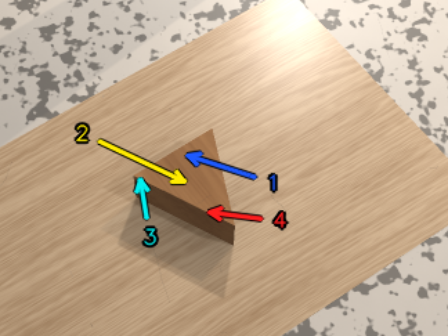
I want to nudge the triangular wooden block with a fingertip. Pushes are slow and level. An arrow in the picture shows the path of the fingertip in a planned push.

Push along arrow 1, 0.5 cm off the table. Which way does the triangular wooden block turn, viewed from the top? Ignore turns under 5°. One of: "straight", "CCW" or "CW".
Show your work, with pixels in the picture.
The push goes from (254, 176) to (188, 155).
In the picture, it goes mostly left.
The center of mass is at (193, 186). Projected to the push's height, it's at (193, 192).
The push's line passes above the center of mass.
Pushing left, above the center of mass, turns it counterclockwise.
Answer: CCW
